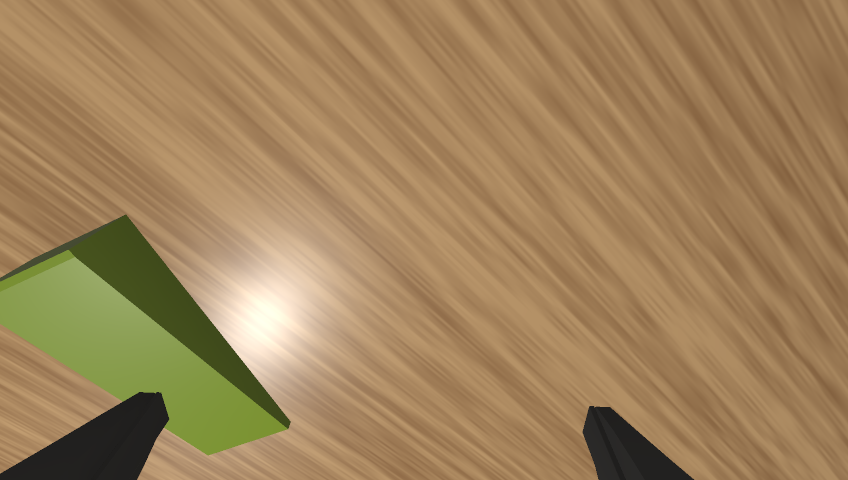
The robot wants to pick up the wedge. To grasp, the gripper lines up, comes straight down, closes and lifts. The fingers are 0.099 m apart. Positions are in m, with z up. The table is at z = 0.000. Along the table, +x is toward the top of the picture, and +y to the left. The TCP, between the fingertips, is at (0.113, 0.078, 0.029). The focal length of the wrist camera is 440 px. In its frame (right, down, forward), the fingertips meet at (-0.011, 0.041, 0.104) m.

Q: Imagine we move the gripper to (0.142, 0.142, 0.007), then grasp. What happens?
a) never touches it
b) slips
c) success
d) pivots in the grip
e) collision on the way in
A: c

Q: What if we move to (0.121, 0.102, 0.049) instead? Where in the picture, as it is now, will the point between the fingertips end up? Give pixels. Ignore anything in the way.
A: (232, 464)

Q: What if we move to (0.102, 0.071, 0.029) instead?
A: (403, 445)

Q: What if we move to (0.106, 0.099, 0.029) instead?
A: (287, 431)
